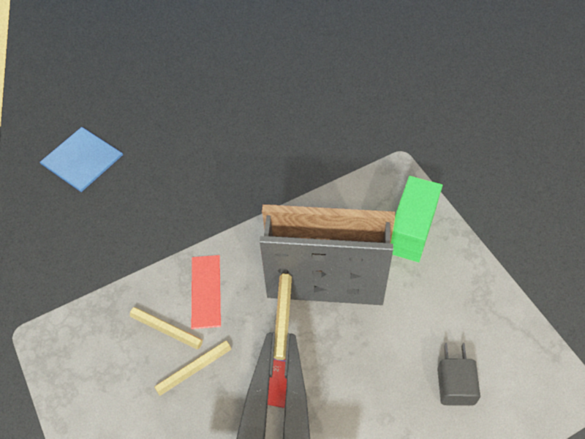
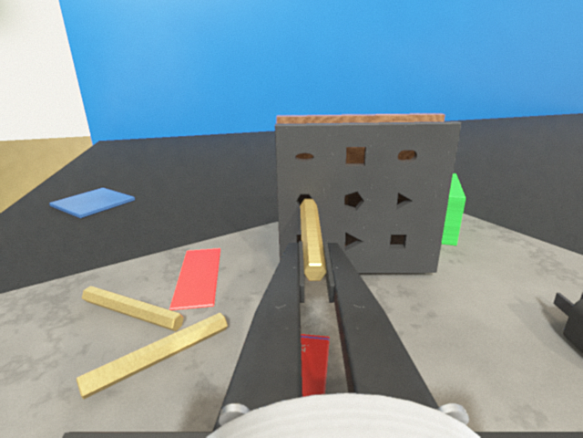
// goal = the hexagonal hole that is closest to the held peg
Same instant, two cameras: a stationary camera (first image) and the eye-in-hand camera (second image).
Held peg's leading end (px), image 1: (285,275)
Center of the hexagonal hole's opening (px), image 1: (283,271)
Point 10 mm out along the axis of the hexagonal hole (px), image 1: (281,284)
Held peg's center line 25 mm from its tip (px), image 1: (283,308)
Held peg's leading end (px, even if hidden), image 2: (308,205)
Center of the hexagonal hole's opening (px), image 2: (304,201)
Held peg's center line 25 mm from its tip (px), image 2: (310,227)
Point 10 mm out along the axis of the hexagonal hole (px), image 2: (304,208)
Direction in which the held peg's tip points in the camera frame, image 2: [0.00, -0.43, 0.90]
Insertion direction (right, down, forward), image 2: [0.03, -0.39, 0.92]
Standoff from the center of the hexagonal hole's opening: 2.6 mm
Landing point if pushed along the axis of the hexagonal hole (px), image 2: (308,203)
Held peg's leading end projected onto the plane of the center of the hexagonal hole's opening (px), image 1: (286,272)

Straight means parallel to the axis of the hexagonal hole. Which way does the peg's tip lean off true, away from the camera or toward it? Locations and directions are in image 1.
Toward

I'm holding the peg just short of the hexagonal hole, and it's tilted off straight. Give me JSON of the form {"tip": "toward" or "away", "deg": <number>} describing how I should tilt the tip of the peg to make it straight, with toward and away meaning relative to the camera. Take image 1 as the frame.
{"tip": "away", "deg": 2}

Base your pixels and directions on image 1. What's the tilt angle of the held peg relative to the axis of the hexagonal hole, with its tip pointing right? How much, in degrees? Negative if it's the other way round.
-2

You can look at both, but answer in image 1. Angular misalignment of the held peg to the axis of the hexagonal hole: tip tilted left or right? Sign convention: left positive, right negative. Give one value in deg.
2

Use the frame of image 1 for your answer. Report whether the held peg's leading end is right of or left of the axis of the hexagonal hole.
Right

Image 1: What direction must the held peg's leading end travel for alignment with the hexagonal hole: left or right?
Left
